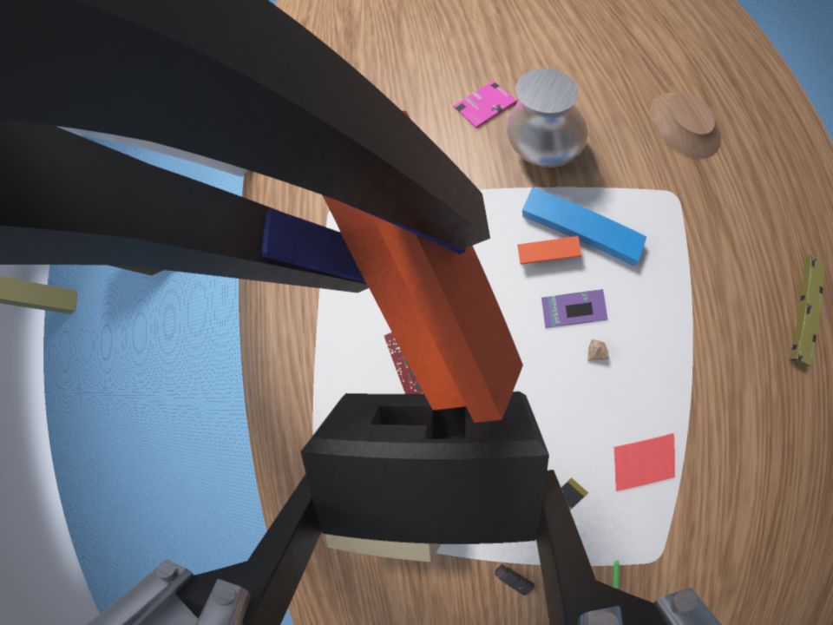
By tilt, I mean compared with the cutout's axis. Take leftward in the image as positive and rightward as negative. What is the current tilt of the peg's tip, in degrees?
-22°
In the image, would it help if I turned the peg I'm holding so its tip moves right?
No
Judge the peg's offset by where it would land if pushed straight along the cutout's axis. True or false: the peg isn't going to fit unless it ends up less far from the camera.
False
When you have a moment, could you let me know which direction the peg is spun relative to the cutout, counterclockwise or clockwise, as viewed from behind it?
Clockwise
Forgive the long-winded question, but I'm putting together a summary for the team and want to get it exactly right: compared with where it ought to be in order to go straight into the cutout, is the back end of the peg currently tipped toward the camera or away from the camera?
Toward
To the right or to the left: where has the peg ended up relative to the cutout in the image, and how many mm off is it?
To the right, 12.7 mm
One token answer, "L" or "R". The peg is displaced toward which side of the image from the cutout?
R
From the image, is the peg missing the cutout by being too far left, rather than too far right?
No
